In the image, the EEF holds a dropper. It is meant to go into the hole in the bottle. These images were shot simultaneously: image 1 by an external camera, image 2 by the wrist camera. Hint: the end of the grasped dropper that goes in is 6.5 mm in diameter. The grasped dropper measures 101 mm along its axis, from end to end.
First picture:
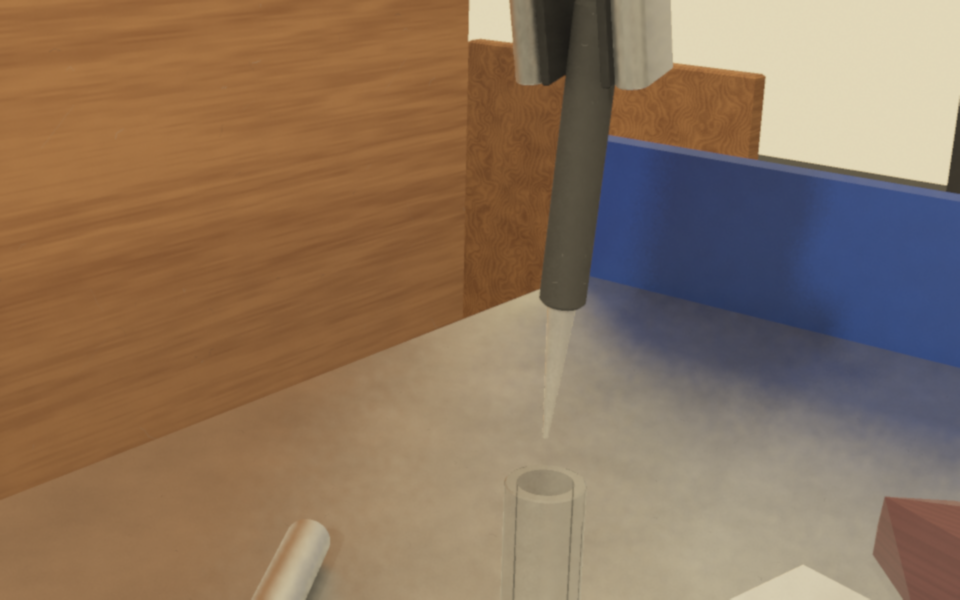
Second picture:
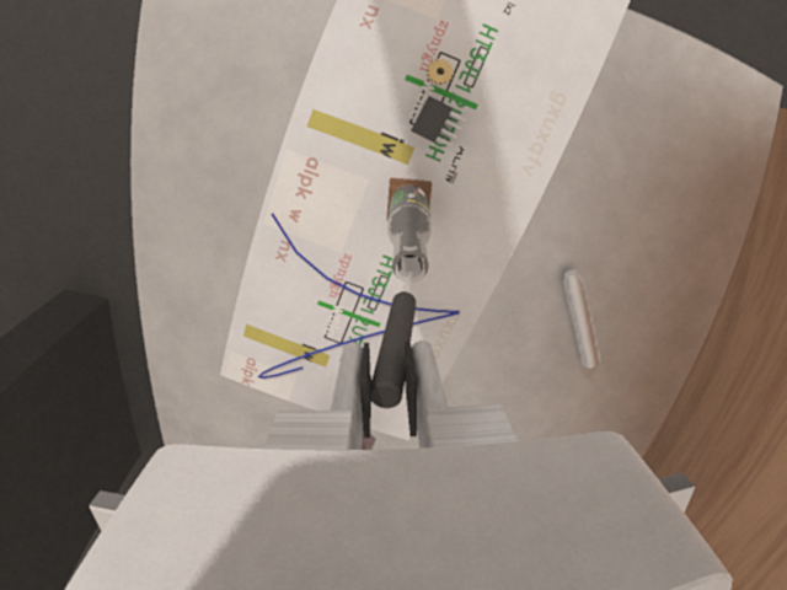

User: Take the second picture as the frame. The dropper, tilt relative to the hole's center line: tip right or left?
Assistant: Right
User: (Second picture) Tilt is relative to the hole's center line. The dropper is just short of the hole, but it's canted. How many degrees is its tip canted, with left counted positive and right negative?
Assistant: -5°
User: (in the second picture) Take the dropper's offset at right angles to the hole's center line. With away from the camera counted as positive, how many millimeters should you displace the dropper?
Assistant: 1.4 mm
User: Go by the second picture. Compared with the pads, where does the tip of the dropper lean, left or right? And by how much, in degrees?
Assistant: Right, 8°
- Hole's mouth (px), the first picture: (545, 482)
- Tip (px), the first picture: (545, 437)
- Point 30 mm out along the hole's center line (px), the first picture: (550, 364)
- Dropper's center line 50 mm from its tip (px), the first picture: (570, 233)
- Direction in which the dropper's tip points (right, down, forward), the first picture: [-0.09, 0.93, 0.35]
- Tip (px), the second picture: (410, 272)
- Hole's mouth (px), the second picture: (410, 266)
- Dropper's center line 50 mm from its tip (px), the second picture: (400, 319)
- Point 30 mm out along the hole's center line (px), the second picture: (410, 289)
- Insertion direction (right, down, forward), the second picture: [0.03, -0.42, 0.91]
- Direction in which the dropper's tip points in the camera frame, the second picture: [0.11, -0.41, 0.90]
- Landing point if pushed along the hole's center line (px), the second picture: (410, 264)
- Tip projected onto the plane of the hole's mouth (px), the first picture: (543, 484)
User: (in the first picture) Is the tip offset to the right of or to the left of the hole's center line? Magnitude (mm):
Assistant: Left, 0.5 mm
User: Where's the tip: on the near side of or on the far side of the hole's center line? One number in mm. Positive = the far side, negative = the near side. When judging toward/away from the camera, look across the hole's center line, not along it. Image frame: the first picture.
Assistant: -1.3
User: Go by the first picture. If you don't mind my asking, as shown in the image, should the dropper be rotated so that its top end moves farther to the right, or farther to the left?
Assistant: Its top end should move 4° farther to the left.
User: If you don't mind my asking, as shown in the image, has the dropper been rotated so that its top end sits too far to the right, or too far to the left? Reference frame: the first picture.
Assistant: Its top end sits 4° too far to the right.
